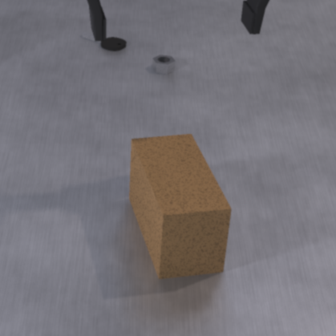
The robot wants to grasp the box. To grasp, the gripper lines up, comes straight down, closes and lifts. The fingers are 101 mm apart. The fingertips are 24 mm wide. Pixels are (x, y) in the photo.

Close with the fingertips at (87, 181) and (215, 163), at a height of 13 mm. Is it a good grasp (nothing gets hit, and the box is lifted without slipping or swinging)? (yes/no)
no
